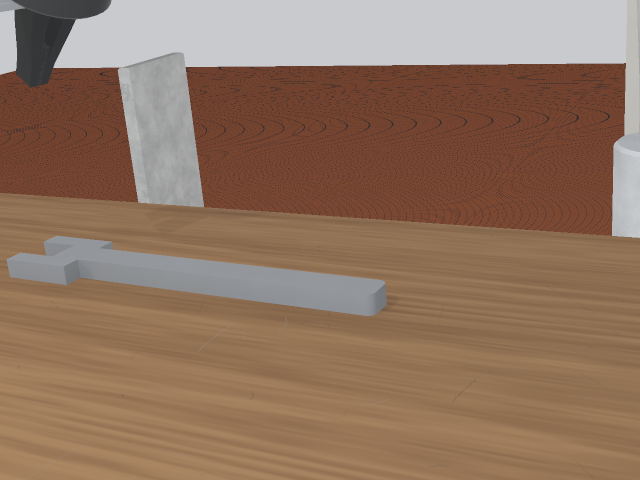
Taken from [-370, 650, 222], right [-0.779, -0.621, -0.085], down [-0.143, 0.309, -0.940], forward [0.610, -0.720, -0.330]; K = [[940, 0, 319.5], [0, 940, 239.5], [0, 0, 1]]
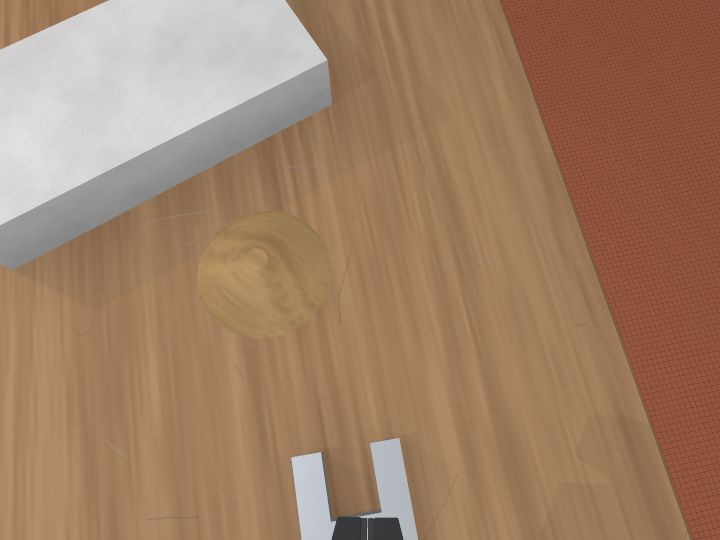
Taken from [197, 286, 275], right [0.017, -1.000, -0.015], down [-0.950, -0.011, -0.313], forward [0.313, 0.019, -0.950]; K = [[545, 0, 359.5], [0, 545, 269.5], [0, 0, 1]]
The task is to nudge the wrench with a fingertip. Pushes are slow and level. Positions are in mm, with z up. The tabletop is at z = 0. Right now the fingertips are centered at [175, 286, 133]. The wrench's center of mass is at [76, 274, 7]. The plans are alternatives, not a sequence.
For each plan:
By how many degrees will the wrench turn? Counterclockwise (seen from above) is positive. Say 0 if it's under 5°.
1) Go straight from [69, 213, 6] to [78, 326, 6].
-30
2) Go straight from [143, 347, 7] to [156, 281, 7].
-14
